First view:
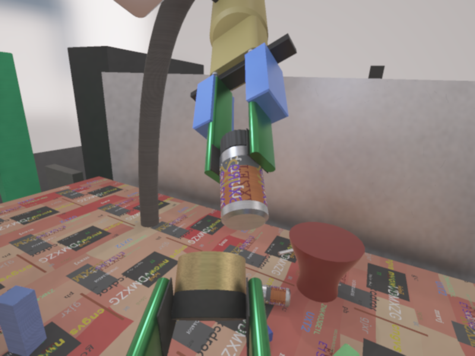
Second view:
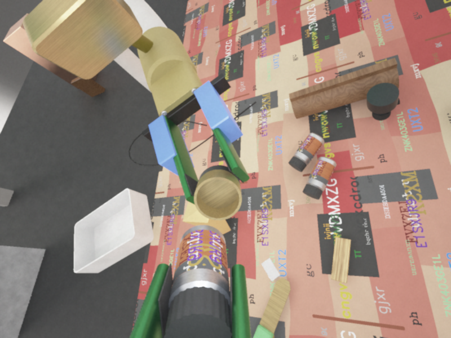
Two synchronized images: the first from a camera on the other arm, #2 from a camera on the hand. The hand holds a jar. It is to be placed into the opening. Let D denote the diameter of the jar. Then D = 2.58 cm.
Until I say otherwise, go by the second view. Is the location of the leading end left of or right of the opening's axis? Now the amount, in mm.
5.5 mm left
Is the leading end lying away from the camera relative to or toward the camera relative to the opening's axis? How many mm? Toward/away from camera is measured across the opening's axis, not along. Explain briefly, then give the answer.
The second view: leading end at [203, 242], opening at [217, 199]
The first view: leading end at [245, 222], opening at [212, 260]
Let g be the gap along the axis, d the offset away from the second view's camera, and s the offset to the right in the second view
s ≈ -5.5 mm
In the second view it looks 25.3 mm out along the axis: 0.45 g + 0.89 d + 0.04 s = 25.3
In the first view it looks 19.6 mm out along the axis: 0.97 g - 0.15 d - 0.17 s = 19.6
Solving: g = 22.0 mm, d = 17.6 mm
=> 17.6 mm away
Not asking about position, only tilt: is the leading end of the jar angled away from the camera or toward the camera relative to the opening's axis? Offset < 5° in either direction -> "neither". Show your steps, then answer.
Leading end at [203, 242]
50 mm back along its center line: [199, 321]
If it were straight, that would be at [190, 321]
The difference has a component of 1.0 px toward the camera
At about 1.9 px/mm, that's 1.0 / 1.9 = 0.5 mm
Its tail end leans asin(0.5 / 50) = 1° that way, so its leading end points away from the camera
=> neither
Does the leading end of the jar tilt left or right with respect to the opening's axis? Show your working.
Leading end at [203, 242]
50 mm back along its center line: [199, 321]
If it were straight, that would be at [190, 321]
The difference has a component of 8.7 px right
At about 2.59 px/mm, that's 8.7 / 2.59 = 3.4 mm
Its tail end leans asin(3.4 / 50) = 4° that way, so its leading end points left
=> Left
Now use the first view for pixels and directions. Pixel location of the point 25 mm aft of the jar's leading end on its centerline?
[242, 183]
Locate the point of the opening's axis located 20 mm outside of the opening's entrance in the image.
[214, 219]
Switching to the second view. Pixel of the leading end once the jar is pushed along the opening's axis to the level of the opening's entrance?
[206, 222]
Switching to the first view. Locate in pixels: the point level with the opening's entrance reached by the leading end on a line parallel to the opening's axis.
[245, 264]
